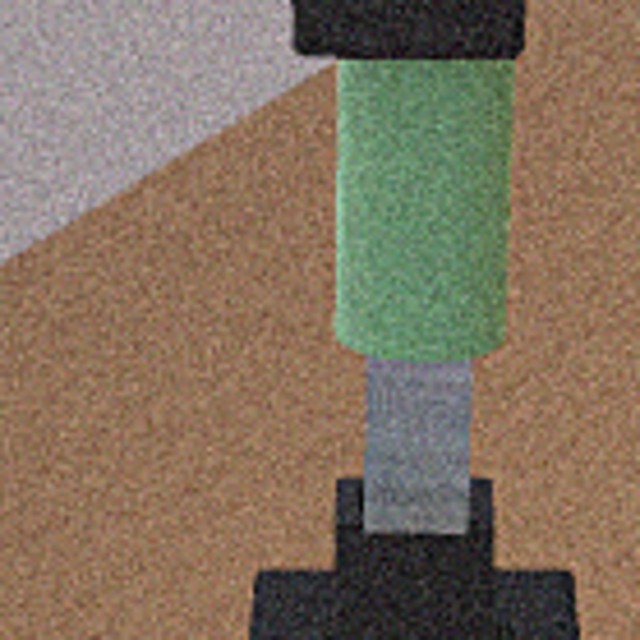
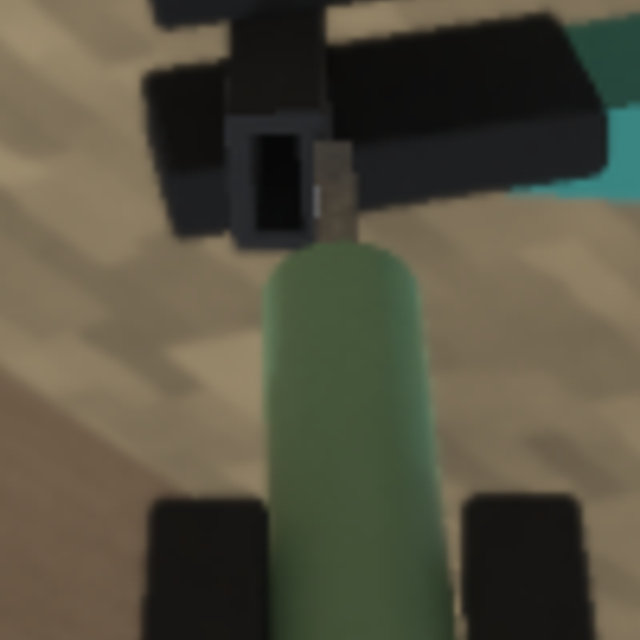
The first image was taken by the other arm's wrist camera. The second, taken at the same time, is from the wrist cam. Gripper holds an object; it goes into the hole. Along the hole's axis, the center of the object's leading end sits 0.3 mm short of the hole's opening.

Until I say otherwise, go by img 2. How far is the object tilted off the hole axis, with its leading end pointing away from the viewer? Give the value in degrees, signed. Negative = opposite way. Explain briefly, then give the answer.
If it were straight, the object would be seen about 36° from end-on
It's seen about 34° from end-on
Its tail end leans 36 - 34 = 2° toward the viewer, so its leading end points away from the viewer
Answer: +2

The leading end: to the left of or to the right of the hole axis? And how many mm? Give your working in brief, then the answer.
Leading end at (333, 183), hole at (277, 184)
Gap along the axis ≈ 0.3 mm
Pushed straight in, it lands at (332, 181)
Its miss has a component of 55.6 px to the right
Scale that way ≈ 17.05 px/mm
Offset = 55.6 / 17.05 = 3.3 mm
Answer: right, 3.3 mm
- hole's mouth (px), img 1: (414, 500)
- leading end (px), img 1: (415, 522)
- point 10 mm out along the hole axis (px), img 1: (414, 348)
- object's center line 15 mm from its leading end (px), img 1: (421, 292)
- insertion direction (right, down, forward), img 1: [0.00, 0.98, 0.18]
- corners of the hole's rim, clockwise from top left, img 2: (251, 136), (297, 135), (303, 230), (257, 232)
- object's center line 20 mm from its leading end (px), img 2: (347, 406)
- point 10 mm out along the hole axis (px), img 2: (275, 292)
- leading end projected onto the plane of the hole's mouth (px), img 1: (415, 526)
